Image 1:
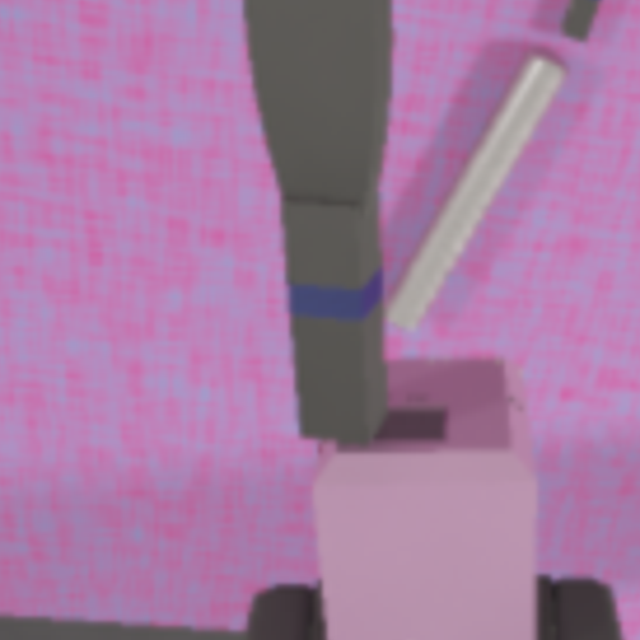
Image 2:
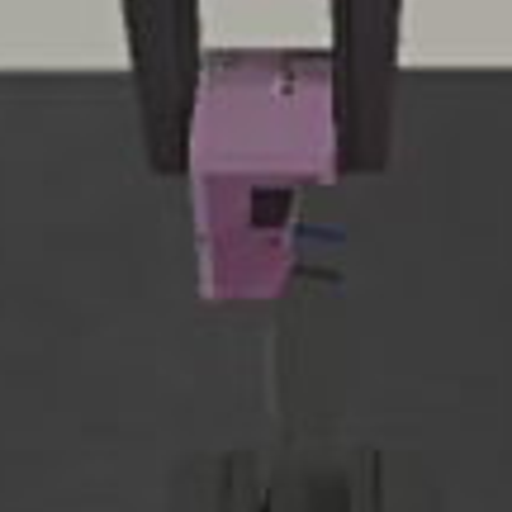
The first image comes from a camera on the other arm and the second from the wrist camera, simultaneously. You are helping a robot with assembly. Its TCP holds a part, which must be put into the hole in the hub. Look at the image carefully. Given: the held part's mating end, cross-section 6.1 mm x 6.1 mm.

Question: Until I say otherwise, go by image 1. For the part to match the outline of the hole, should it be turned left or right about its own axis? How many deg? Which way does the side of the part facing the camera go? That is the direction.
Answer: Right, 14°
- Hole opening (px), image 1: (409, 422)
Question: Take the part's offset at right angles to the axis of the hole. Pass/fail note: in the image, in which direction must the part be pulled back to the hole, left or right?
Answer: Right
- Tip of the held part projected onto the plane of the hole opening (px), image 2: (315, 201)
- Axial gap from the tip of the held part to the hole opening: 0.3 mm
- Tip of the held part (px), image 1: (344, 427)
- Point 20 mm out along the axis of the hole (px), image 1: (397, 190)
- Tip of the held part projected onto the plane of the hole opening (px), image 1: (344, 430)
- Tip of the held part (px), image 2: (315, 202)
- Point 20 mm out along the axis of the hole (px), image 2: (269, 293)
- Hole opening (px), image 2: (273, 209)
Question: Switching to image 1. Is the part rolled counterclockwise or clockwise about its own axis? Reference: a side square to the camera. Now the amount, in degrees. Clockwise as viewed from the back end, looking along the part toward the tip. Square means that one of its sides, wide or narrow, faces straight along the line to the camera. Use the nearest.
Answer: Hard to tell from this view: somewhere between 30° clockwise and 1° counterclockwise. I'd look again from closer, or from another side.
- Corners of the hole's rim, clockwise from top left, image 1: (374, 407), (446, 405), (446, 439), (371, 440)
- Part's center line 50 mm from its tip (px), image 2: (307, 458)
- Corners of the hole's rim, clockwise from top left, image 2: (248, 188), (296, 188), (298, 230), (250, 231)
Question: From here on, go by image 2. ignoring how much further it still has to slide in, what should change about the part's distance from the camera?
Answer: make it farther
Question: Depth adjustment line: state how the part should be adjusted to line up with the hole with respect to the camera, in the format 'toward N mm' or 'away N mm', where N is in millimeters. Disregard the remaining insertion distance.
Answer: away 1.5 mm
